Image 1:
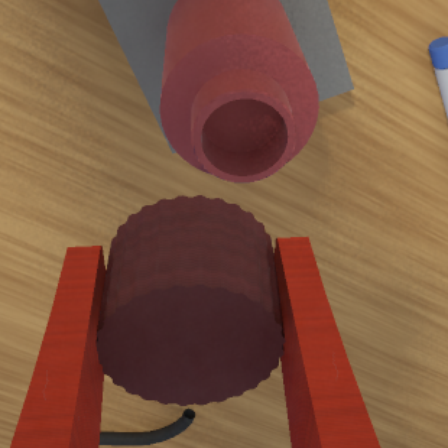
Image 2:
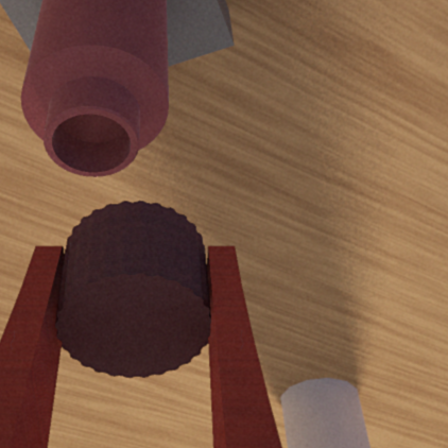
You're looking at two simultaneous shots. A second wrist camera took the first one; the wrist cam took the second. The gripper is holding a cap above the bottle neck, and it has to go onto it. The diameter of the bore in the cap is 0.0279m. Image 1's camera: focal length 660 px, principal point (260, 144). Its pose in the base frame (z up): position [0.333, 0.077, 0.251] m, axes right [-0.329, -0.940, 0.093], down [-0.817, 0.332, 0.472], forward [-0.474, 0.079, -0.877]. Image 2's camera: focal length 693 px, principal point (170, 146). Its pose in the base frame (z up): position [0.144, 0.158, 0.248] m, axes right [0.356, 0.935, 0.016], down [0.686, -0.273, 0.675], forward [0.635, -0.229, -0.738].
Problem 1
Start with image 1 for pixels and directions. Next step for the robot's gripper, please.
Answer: Swing the cap's tail end 7° to the near side, pivoting on its leading end. Move the cap 13.5 mm right and 3.2 mm to the near side. Then guide it straight on.
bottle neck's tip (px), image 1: (244, 138)
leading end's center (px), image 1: (192, 258)
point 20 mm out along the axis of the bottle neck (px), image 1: (251, 180)
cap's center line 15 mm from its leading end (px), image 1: (191, 318)
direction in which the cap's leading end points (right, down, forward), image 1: [-0.07, -0.58, 0.81]
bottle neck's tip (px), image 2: (91, 144)
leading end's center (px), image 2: (135, 254)
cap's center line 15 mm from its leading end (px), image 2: (134, 304)
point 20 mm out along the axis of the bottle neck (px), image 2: (86, 196)
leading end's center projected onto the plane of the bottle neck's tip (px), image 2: (138, 132)
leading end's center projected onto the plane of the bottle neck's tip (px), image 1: (191, 154)
